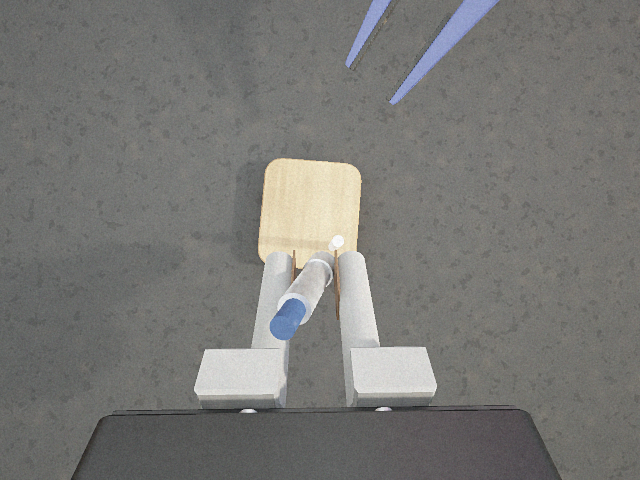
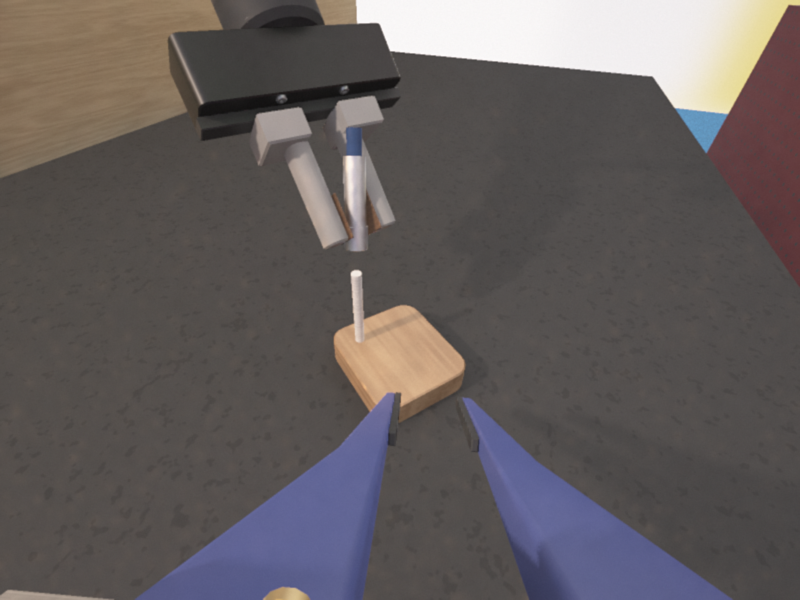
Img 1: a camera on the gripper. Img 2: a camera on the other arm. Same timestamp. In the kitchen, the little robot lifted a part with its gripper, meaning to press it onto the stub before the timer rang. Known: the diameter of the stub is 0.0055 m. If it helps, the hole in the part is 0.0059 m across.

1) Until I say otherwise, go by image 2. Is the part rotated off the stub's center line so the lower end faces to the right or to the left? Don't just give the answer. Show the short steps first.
Lower end at (356, 249)
50 mm back along its center line: (354, 150)
If it were straight, that would be at (351, 157)
The difference has a component of 3.6 px to the right
At about 2.1 px/mm, that's 3.6 / 2.1 = 1.7 mm
Its top leans asin(1.7 / 50) = 2° that way, so its lower end points to the left
Final answer: Left
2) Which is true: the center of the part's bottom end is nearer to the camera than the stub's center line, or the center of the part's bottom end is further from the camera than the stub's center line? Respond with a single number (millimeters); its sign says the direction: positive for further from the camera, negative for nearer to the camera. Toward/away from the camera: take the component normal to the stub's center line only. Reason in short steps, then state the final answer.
Lower end at (356, 249), stub at (356, 273)
Gap along the axis ≈ 6.4 mm
Pushed straight on, it lands at (356, 258)
Its miss has a component of 14.7 px further from the camera
Scale that way ≈ 1.09 px/mm
Offset = 14.7 / 1.09 = 13.5 mm
Final answer: 13.5
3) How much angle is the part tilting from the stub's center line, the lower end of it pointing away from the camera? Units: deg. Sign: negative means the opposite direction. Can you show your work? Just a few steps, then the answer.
If it were straight, the part would be seen about 56° from end-on
It's seen about 78° from end-on
Its top leans 78 - 56 = 22° further from the camera, so its lower end points nearer to the camera
Final answer: -22
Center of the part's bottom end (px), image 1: (322, 265)
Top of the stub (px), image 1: (338, 241)
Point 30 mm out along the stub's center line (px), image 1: (343, 235)
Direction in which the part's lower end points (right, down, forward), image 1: [0.20, -0.24, 0.95]
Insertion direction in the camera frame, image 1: [-0.01, 0.07, 1.00]
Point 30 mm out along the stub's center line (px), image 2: (353, 223)
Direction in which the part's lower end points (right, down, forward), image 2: [-0.02, 0.94, 0.33]
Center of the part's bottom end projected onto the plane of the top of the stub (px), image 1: (322, 265)
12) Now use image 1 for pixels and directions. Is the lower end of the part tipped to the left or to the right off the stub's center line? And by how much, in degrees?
13° right
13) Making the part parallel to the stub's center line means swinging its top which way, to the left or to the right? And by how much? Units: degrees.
13° right
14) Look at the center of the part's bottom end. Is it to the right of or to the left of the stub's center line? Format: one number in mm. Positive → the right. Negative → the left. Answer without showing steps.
-7.3
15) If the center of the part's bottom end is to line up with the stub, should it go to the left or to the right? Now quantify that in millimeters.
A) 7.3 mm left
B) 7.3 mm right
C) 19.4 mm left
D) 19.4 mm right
B
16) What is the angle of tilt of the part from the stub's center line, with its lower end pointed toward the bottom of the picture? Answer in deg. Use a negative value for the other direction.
-18
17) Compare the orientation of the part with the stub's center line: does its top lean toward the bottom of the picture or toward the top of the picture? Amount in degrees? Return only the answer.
18° down
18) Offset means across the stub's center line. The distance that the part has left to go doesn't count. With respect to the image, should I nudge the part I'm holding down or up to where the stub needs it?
up
